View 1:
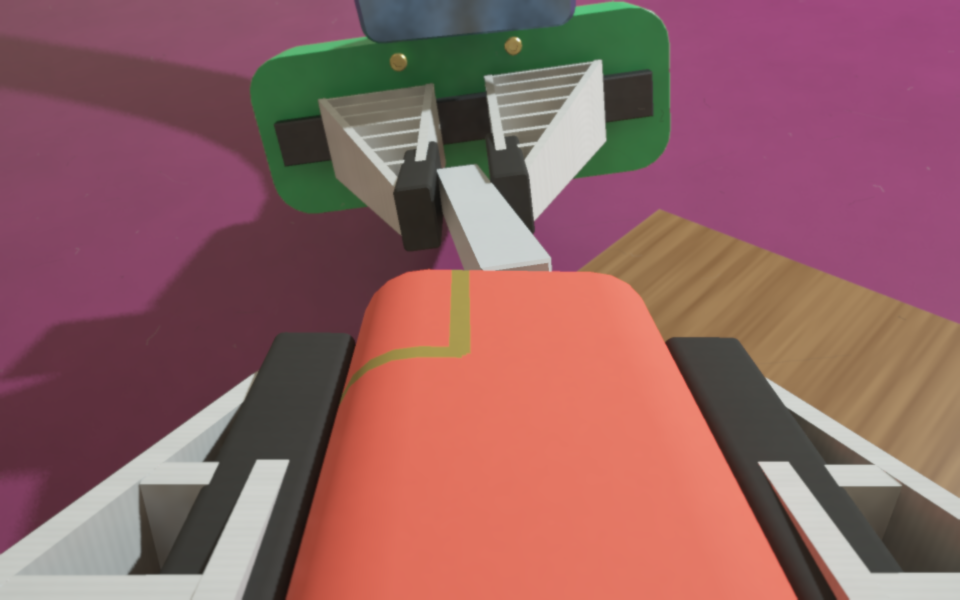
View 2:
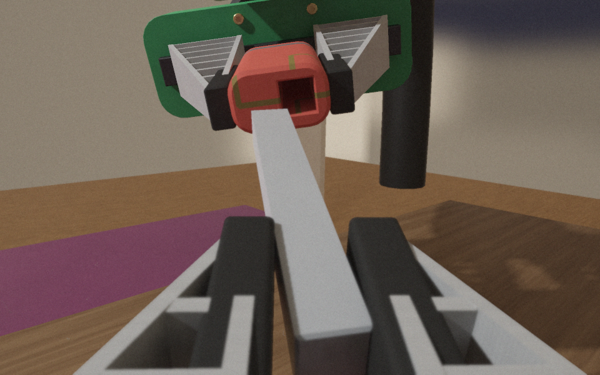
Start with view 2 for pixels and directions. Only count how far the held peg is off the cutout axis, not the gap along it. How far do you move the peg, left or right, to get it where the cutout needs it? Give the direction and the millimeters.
7.5 mm right
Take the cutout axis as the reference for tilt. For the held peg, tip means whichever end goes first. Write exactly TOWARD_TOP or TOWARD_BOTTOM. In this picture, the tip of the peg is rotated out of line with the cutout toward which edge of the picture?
TOWARD_TOP
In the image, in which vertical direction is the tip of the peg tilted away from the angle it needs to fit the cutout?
Up
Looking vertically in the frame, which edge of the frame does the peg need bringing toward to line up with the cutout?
The top edge
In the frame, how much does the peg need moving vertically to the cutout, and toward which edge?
3.2 mm, toward the top edge
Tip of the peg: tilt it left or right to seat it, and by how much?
Right by 7°
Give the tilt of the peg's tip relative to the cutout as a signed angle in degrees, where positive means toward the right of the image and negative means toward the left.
-7°
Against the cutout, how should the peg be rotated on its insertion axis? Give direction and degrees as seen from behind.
Anticlockwise 7°
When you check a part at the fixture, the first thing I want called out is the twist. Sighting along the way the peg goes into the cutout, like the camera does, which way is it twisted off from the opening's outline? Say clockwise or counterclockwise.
clockwise
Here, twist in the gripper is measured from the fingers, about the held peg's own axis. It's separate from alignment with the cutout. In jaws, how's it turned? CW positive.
-2°
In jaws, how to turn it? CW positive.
+2°
